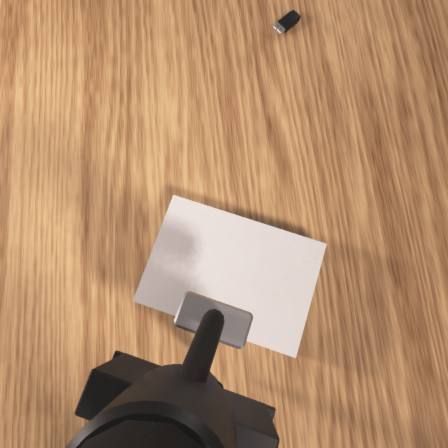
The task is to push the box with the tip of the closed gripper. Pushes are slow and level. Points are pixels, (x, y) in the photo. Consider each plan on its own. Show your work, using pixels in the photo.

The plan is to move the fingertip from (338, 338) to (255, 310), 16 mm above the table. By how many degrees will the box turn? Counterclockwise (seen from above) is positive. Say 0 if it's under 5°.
Center of mass: (231, 273)
Looking along the push, its line passes 28 mm left of the center of mass.
Pushing on the left turns it clockwise.
Answer: -11

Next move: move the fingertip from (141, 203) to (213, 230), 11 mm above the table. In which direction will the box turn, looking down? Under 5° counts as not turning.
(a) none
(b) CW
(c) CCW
Center of mass: (231, 273)
Looking along the push, its line passes 38 mm left of the center of mass.
Pushing on the left turns it clockwise.
Answer: b

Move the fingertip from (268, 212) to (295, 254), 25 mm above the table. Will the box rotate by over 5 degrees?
Center of mass: (231, 273)
Looking along the push, its line passes 69 mm left of the center of mass.
Pushing on the left turns it clockwise.
Answer: Yes
